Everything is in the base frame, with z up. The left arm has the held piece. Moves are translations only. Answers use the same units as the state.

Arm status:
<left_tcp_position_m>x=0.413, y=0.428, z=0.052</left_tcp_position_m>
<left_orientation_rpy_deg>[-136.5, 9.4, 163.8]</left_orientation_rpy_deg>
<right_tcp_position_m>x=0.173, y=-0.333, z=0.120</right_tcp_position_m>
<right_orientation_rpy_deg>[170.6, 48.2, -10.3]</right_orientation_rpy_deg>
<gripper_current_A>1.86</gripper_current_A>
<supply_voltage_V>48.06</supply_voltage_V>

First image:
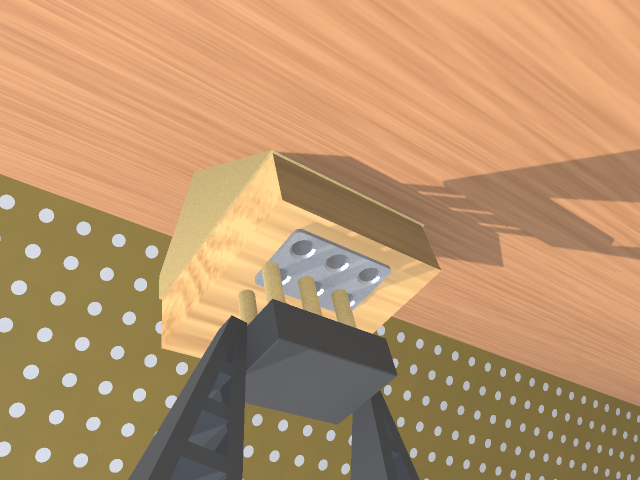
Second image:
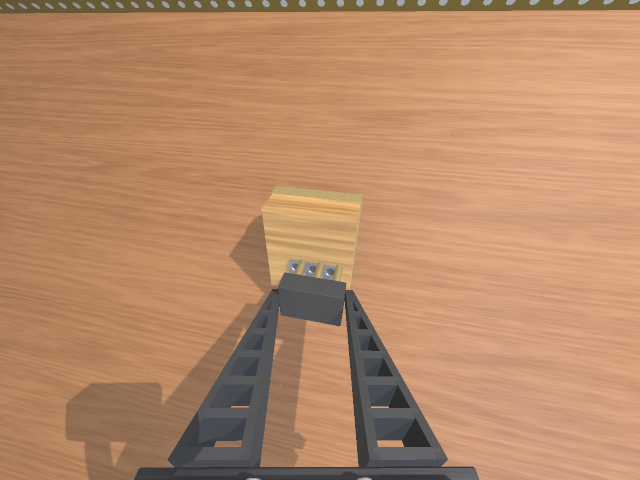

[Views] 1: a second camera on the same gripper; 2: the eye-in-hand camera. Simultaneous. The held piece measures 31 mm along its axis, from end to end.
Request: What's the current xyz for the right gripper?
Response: x=0.173, y=-0.333, z=0.120
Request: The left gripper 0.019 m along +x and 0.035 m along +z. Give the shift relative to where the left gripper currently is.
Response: x=0.019, y=0.000, z=0.035
